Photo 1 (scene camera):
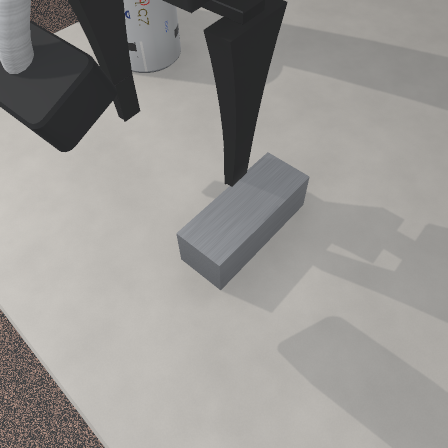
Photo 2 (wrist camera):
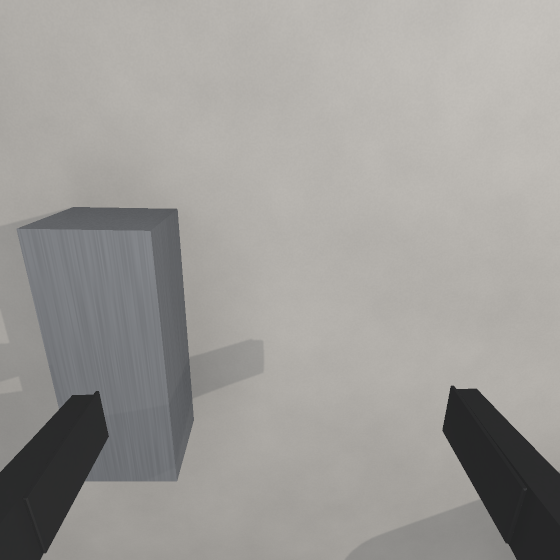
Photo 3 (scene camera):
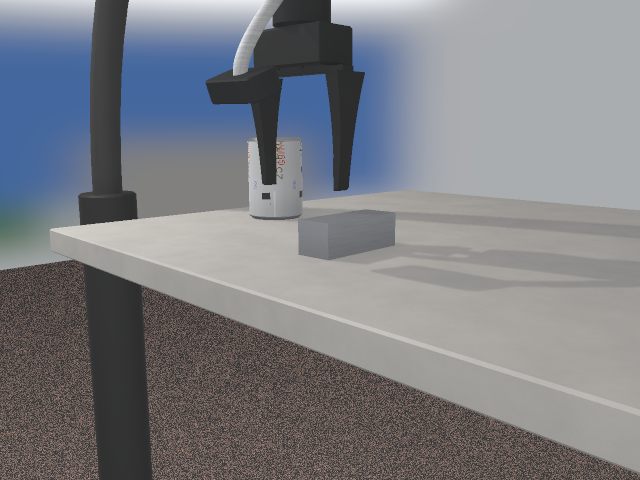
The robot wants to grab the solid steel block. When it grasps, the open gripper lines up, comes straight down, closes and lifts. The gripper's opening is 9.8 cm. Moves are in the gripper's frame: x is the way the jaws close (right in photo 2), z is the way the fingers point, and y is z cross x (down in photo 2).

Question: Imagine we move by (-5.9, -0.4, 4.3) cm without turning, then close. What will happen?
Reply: It's held firmly, and lifts cleanly.

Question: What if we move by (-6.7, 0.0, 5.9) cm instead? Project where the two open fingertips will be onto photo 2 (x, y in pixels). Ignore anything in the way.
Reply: (2, 321) and (232, 318)

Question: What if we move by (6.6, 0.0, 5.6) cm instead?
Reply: (315, 320) and (544, 317)

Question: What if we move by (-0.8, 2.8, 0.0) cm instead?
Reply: (94, 485) and (408, 479)
